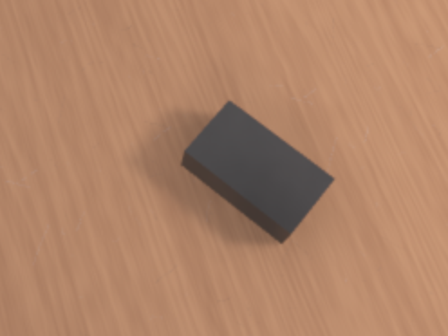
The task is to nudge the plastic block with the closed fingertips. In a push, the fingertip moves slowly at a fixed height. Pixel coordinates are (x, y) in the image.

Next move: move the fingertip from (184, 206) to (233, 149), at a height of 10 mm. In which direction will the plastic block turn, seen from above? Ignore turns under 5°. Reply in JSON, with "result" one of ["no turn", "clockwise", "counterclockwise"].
{"result": "clockwise"}
